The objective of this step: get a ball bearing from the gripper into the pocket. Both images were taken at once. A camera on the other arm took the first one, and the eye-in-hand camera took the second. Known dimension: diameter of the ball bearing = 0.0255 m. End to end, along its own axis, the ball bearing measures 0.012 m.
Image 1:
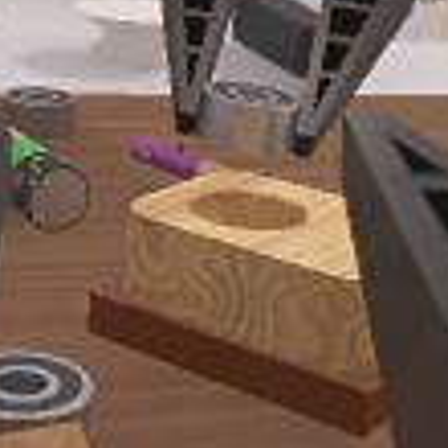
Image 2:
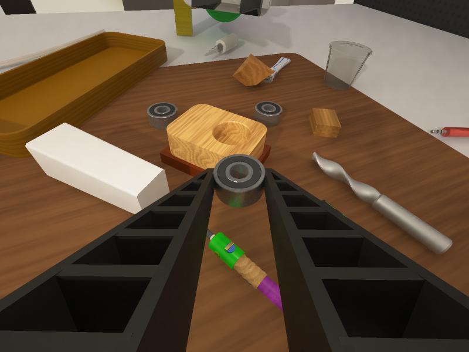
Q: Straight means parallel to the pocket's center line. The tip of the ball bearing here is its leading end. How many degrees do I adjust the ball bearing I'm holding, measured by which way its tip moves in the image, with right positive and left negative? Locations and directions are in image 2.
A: -4°
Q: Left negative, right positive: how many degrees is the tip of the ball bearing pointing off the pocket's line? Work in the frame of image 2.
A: 4°
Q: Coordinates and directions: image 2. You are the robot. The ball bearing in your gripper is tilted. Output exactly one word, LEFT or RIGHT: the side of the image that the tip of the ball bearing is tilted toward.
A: RIGHT
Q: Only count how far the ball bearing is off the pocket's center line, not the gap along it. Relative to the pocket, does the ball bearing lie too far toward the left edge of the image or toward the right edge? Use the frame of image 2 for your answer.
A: It lies too far toward the right edge.
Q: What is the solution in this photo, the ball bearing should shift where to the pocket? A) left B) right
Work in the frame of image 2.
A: A
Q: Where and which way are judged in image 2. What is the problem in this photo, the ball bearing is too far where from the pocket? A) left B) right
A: B
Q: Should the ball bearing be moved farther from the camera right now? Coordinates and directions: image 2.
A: Yes
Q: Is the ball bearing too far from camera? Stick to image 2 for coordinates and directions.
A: No
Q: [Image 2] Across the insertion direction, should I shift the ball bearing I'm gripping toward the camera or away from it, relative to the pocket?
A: I should shift it away from the camera.
